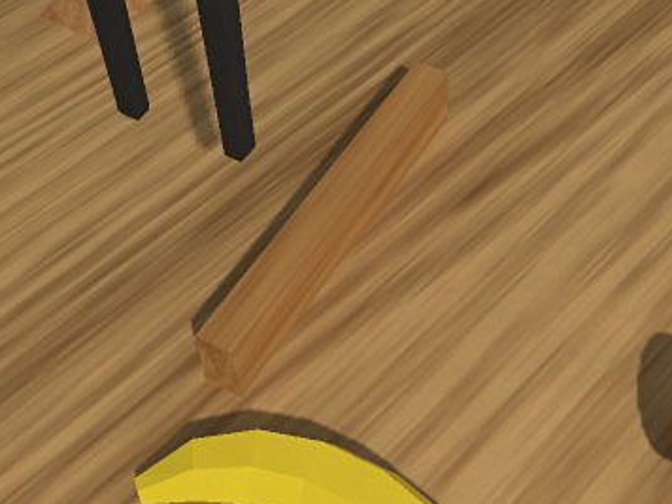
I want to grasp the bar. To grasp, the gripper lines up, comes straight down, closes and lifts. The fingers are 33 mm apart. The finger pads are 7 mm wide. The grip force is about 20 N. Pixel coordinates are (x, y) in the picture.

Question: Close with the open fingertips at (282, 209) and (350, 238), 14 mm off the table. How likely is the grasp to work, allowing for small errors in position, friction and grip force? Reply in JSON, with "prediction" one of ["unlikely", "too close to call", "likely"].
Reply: {"prediction": "likely"}
